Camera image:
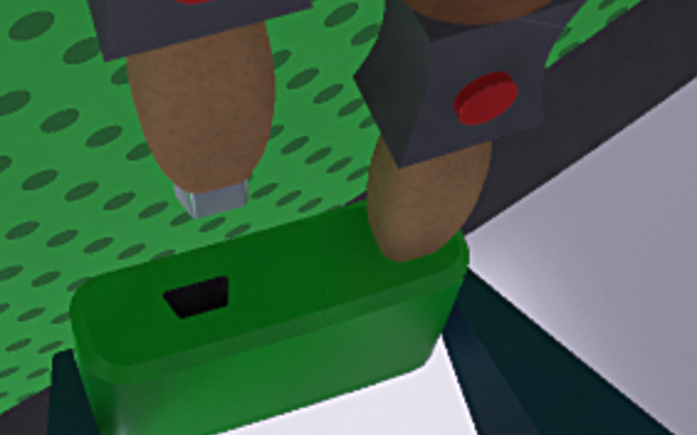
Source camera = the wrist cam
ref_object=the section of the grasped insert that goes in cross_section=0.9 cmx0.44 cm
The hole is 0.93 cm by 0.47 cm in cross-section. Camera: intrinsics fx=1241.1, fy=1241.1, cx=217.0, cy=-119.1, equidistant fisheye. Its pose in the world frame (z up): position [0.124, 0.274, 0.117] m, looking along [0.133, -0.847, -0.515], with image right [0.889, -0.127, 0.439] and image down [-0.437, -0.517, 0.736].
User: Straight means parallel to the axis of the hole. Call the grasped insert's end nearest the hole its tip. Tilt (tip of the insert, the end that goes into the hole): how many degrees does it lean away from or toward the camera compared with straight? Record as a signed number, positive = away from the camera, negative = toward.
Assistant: 2°

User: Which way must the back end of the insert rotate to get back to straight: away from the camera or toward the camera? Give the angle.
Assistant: Away from the camera, 2°

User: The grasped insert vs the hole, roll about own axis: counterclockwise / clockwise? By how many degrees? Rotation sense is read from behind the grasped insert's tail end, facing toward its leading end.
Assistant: 3° clockwise

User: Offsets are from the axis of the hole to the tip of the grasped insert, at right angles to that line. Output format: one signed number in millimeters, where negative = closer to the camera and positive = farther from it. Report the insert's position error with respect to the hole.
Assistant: 0.7

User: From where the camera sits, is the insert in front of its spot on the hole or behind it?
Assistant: behind

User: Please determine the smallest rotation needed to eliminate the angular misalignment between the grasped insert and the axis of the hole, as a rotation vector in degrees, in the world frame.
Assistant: [0, -1, -5]

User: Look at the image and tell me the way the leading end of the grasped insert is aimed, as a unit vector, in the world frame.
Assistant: [-0.16, -0.97, 0.17]

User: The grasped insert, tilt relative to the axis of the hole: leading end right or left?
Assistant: right

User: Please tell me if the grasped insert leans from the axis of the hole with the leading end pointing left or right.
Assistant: right
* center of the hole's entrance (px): (199, 298)
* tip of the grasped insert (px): (215, 198)
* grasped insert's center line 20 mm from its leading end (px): (204, 104)
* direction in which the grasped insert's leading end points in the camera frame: [0.06, 0.70, 0.71]
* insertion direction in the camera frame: [-0.02, 0.72, 0.69]
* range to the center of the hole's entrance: 16.9 cm
